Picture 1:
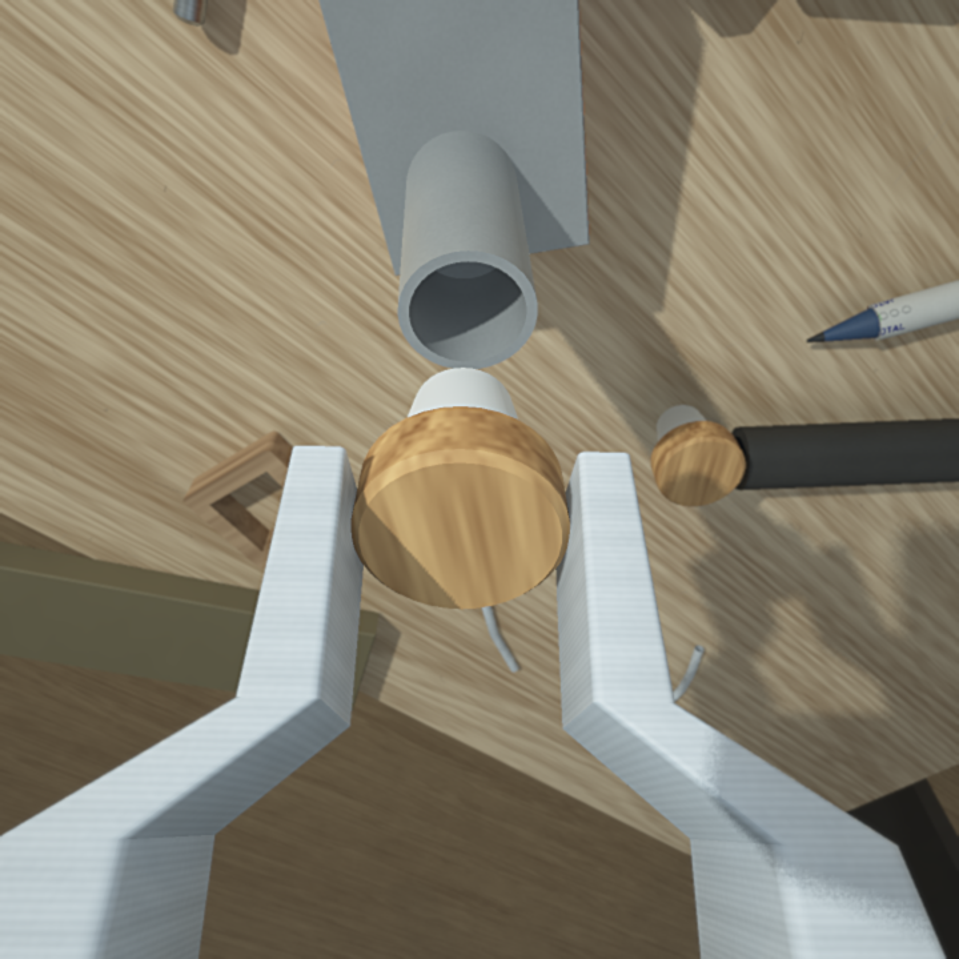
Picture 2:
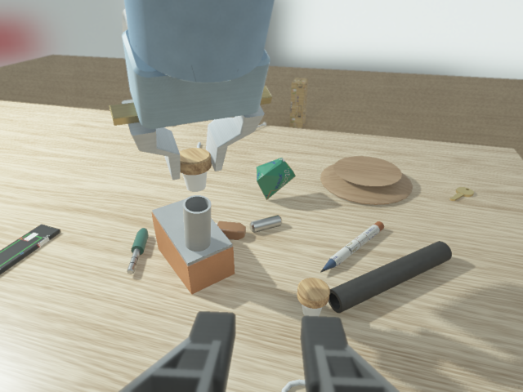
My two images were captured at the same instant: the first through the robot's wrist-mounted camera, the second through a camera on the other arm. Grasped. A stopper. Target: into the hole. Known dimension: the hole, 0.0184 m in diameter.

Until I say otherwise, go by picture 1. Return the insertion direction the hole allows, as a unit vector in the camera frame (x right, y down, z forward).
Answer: [-0.04, -0.74, 0.67]
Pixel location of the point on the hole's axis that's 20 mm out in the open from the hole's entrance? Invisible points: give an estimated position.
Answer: [471, 399]
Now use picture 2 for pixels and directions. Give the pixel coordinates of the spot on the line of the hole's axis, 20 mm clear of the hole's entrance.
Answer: [196, 183]
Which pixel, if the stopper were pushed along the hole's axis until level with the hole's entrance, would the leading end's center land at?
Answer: [196, 206]
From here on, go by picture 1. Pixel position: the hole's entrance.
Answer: [467, 314]
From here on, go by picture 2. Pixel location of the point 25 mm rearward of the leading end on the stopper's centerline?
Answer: [193, 156]
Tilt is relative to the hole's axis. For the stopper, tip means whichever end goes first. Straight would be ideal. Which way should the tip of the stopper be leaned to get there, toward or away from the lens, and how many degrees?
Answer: Away from the lens, 7.2°
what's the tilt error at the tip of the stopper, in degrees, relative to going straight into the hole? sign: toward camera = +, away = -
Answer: +7.2°
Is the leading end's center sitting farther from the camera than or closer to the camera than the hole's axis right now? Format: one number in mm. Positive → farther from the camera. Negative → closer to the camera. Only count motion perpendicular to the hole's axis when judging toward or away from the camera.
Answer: -2.9
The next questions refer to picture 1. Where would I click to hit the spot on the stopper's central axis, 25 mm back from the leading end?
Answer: [460, 535]
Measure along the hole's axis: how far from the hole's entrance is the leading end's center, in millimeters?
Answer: 19.3 mm
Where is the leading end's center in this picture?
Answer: [463, 410]
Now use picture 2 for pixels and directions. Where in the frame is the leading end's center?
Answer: [196, 186]
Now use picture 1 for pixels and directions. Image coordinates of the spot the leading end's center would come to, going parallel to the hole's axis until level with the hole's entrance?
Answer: [460, 328]
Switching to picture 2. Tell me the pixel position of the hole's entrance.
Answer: [197, 204]
